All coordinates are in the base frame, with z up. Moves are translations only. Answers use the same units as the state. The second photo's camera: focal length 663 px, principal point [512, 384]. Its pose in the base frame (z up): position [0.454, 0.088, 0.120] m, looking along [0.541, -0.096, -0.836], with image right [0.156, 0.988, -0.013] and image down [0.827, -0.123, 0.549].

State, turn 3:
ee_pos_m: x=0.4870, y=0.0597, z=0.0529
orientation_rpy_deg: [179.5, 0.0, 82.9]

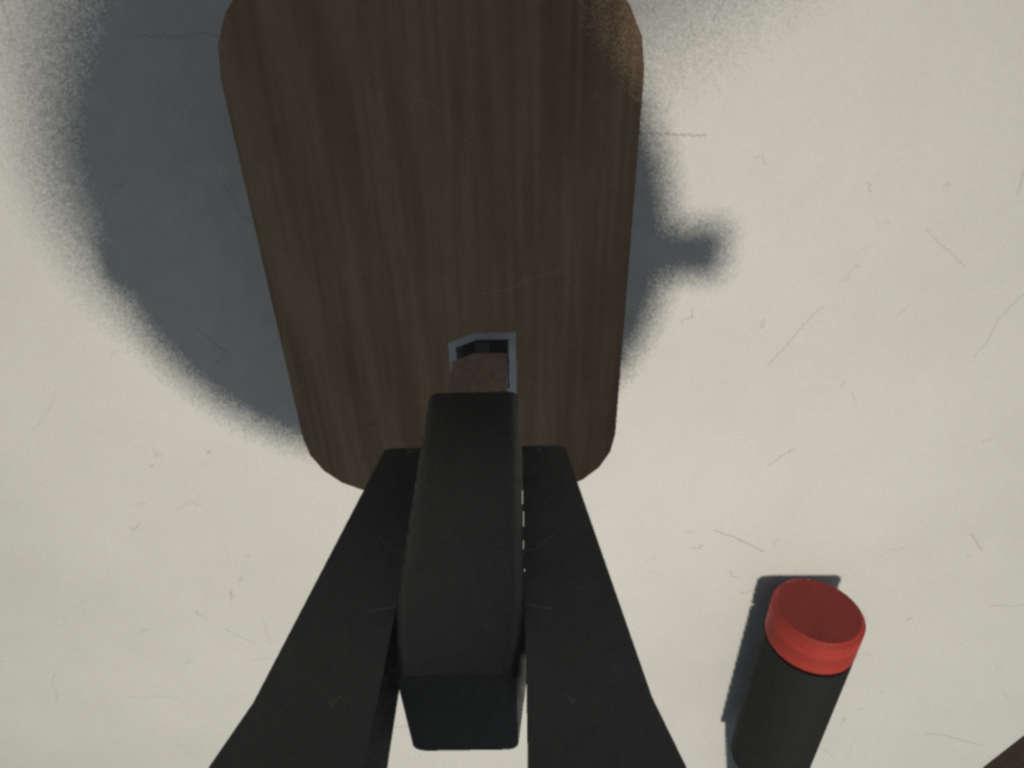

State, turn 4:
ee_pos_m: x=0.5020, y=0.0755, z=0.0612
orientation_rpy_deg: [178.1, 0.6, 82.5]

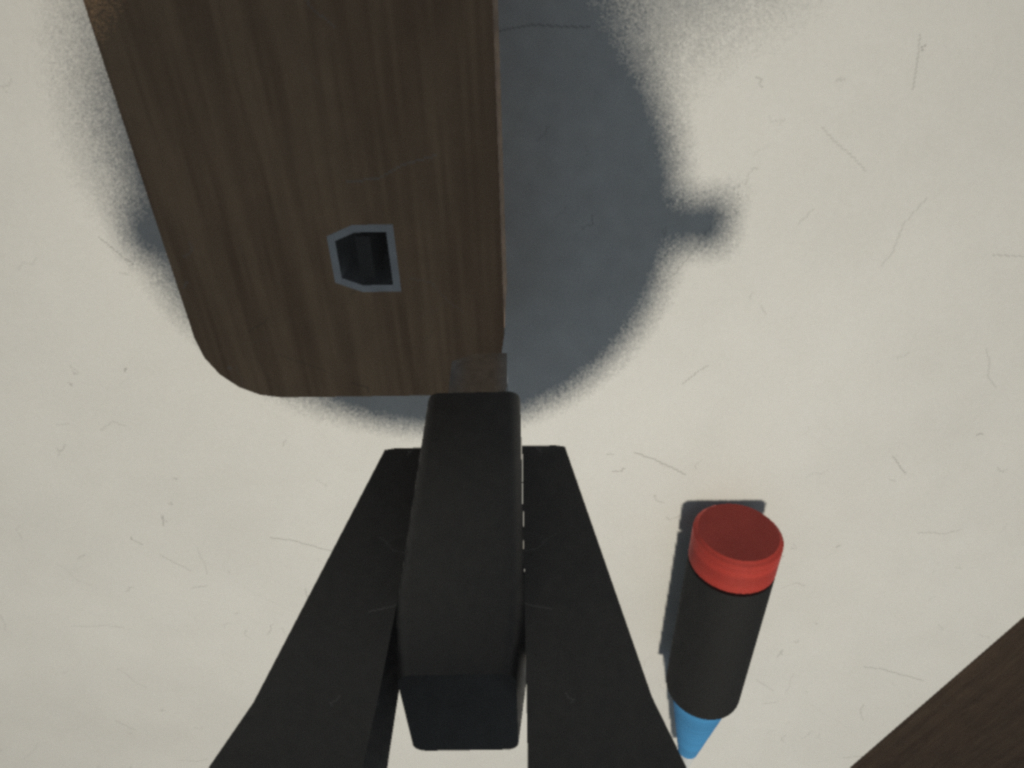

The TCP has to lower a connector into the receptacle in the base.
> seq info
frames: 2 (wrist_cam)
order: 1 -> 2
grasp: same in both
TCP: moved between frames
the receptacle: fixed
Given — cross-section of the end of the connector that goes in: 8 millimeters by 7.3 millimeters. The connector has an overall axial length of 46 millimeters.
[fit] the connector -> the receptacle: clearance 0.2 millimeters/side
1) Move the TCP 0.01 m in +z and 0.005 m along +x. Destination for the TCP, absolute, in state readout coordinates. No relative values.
x=0.5070, y=0.0755, z=0.0712
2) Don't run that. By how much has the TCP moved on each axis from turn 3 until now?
x=0.0150, y=0.0158, z=0.0083
